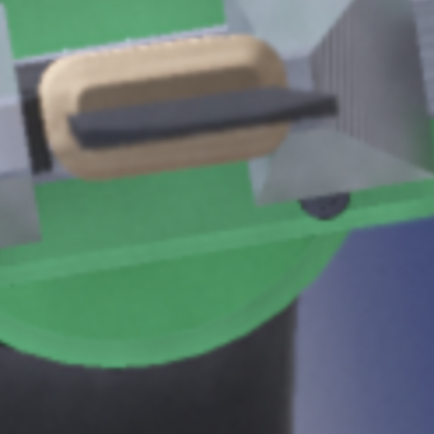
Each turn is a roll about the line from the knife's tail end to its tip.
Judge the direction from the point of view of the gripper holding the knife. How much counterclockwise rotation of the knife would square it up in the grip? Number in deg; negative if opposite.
-1

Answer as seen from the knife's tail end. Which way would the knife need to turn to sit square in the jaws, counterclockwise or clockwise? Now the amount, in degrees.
Clockwise, 1°
